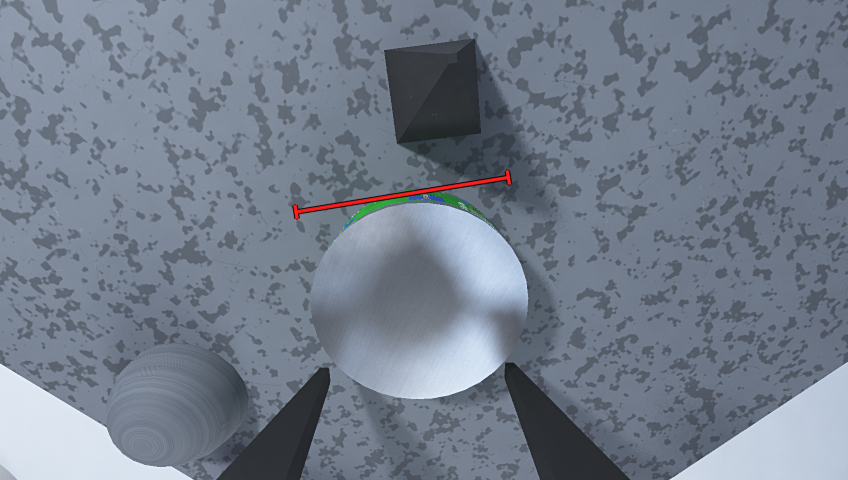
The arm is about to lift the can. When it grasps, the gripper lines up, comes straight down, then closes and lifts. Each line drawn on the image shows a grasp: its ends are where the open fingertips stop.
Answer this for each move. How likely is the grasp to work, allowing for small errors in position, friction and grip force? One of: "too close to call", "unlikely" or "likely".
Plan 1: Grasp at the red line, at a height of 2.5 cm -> unlikely
